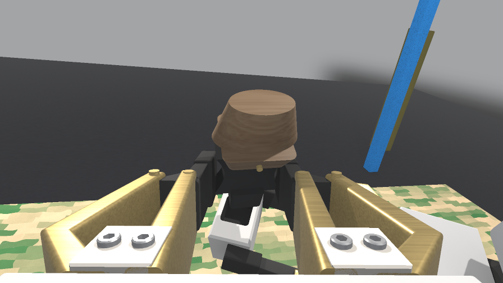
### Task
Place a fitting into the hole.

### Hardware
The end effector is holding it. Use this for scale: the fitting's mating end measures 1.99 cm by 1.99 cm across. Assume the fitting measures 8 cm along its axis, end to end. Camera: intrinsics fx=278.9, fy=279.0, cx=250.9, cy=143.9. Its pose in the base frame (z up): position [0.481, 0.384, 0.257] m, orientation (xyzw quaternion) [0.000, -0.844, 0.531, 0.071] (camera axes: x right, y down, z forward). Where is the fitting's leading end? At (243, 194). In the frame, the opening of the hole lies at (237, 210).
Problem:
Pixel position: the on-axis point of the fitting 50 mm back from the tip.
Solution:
(253, 145)
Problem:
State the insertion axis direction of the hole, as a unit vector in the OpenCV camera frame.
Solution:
[-0.02, 0.66, 0.75]
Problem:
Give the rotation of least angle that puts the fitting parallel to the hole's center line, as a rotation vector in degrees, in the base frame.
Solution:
[1, 6, -3]
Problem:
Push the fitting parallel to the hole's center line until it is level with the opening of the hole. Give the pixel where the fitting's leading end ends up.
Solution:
(243, 209)
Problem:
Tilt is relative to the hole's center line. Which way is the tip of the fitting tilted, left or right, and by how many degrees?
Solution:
Left, 7 degrees
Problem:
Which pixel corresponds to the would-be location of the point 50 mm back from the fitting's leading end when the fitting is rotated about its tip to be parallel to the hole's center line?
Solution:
(242, 144)
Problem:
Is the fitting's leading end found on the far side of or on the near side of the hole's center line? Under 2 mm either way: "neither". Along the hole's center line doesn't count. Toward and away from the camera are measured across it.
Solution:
neither
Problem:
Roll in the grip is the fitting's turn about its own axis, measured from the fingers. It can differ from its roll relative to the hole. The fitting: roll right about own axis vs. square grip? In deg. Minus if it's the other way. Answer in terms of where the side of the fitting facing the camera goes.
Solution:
10
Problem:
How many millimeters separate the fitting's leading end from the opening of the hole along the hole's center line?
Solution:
19.6 mm
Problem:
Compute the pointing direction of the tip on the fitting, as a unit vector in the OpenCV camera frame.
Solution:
[-0.13, 0.65, 0.74]
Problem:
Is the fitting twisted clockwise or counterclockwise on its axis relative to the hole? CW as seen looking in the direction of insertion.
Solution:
Counterclockwise
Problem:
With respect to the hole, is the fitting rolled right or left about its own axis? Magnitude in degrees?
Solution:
Right, 23°
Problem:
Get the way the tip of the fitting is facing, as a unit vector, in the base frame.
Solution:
[-0.01, -0.39, -0.92]
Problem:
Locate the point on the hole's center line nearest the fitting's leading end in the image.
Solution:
(236, 195)
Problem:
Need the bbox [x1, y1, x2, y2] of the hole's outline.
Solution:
[219, 194, 254, 226]
